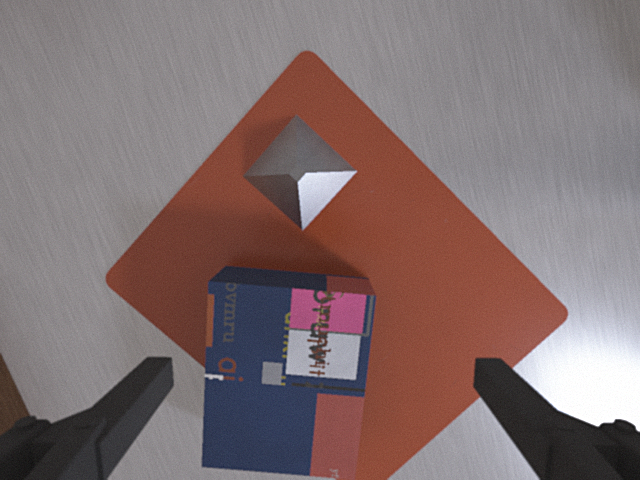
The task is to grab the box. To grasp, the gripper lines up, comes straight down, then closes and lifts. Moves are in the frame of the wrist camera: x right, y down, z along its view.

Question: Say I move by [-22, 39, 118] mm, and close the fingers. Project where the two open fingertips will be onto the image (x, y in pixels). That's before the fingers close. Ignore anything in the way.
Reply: [209, 367] and [368, 368]

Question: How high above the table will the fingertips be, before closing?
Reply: 19 mm

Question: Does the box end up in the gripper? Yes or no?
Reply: Yes
